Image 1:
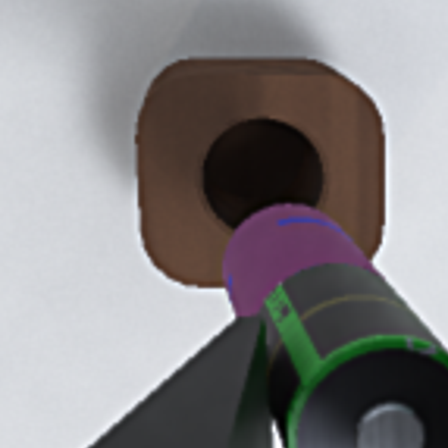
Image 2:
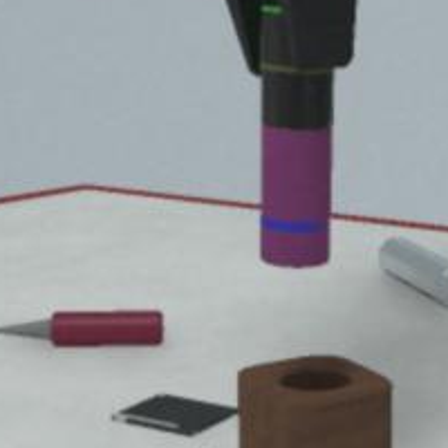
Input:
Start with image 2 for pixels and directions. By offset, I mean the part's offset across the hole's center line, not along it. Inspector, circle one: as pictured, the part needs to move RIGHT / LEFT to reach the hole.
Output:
Right
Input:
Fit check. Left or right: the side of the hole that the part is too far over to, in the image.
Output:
Left
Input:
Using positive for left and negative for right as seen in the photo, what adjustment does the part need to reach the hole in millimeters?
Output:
-5.3 mm
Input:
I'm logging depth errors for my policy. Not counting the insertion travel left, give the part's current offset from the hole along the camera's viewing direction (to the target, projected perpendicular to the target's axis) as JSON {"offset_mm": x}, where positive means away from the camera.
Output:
{"offset_mm": -4.5}
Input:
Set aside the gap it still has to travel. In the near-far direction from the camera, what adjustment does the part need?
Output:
Move it farther from the camera.
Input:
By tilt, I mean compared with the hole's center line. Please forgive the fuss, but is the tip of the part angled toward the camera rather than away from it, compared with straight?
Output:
No
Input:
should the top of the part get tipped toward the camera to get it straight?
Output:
no
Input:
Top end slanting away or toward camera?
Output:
toward
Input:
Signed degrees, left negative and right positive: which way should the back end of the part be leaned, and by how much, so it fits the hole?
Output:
-2°
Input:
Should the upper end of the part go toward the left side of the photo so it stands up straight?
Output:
Yes
